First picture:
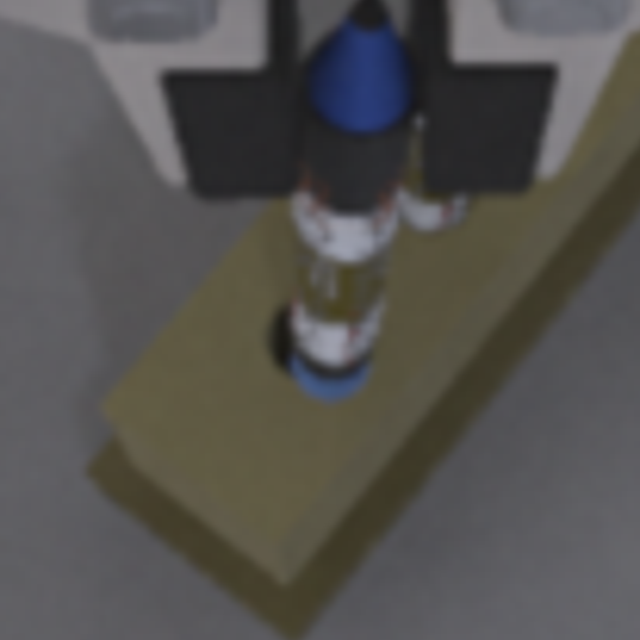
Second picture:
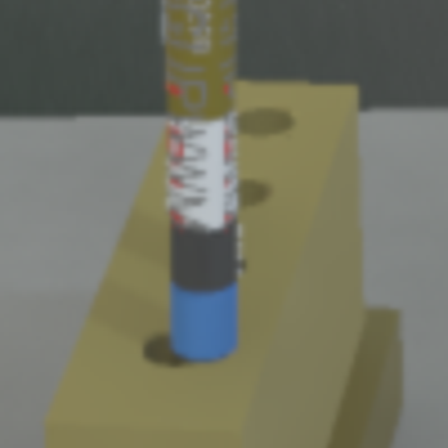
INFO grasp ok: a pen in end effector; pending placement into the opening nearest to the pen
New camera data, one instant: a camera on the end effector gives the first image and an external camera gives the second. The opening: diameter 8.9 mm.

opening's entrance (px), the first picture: (310, 336)
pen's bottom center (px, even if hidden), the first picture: (330, 364)
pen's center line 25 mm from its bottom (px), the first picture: (337, 305)
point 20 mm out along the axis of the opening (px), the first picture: (307, 288)
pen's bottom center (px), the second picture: (205, 350)
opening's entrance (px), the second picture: (178, 346)
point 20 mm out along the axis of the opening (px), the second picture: (171, 202)
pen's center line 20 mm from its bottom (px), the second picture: (202, 204)
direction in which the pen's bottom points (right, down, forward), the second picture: [-0.02, 0.93, 0.38]
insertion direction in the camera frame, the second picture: [0.01, 0.92, 0.39]
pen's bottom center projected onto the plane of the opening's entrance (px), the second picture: (205, 352)
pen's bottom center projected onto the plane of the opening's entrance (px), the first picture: (330, 364)
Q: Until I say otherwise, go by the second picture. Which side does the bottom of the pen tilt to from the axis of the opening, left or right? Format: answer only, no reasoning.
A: left
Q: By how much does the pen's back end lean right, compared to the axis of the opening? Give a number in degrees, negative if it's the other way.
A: 2
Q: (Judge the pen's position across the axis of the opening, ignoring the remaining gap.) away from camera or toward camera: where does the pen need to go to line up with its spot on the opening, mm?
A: away from camera, 2 mm
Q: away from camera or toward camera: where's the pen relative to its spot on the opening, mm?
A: toward camera, 2 mm
